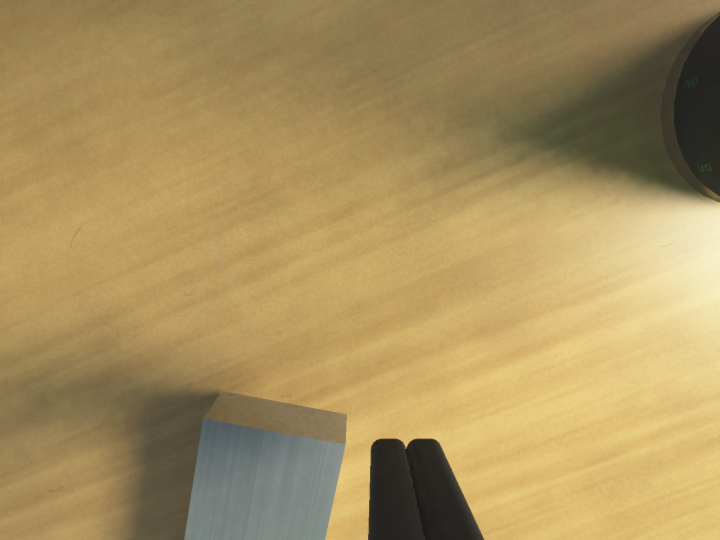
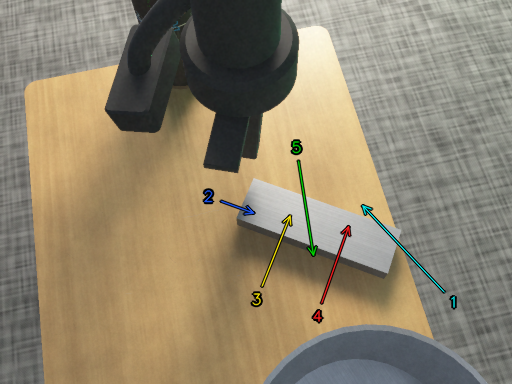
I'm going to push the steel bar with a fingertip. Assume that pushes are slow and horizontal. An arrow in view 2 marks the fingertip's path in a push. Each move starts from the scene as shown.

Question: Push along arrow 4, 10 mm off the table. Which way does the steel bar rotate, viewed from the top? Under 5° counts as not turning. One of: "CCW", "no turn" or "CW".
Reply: CCW

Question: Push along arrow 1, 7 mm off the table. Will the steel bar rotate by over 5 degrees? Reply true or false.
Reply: true

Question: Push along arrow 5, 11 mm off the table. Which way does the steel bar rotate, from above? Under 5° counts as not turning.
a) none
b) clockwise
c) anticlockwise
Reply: c
